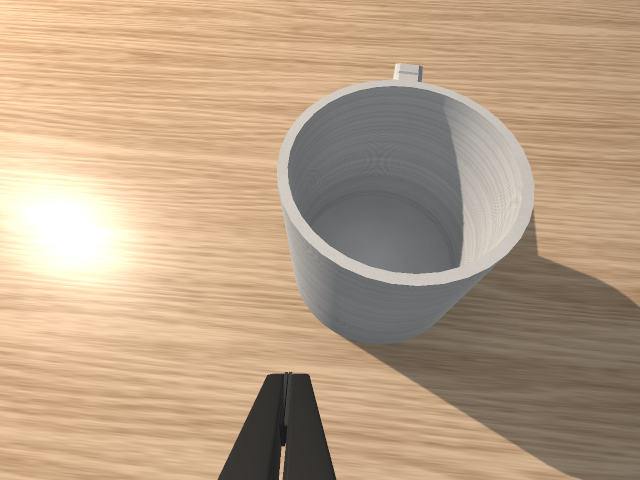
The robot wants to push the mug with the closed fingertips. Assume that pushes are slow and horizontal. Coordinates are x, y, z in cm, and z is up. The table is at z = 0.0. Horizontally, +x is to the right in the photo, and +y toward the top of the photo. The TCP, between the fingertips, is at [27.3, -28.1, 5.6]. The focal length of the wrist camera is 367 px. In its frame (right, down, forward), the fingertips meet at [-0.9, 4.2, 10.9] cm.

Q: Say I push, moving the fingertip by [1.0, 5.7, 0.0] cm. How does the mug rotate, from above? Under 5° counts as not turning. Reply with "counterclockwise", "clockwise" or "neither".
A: clockwise

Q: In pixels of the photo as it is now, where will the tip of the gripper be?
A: [322, 218]

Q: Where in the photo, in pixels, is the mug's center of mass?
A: [384, 221]

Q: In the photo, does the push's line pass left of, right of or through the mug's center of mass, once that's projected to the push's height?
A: Left of it

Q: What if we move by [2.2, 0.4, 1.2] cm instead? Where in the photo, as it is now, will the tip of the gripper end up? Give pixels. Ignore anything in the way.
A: [368, 359]

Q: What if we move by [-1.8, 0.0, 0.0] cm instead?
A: [229, 382]

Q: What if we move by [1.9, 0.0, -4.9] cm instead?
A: [345, 395]

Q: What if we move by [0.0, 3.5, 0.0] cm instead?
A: [293, 273]

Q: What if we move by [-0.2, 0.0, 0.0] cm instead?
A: [282, 381]

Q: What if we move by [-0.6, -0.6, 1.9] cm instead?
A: [255, 398]

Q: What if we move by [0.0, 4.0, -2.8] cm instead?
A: [298, 286]

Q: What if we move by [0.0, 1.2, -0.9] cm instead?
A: [292, 347]
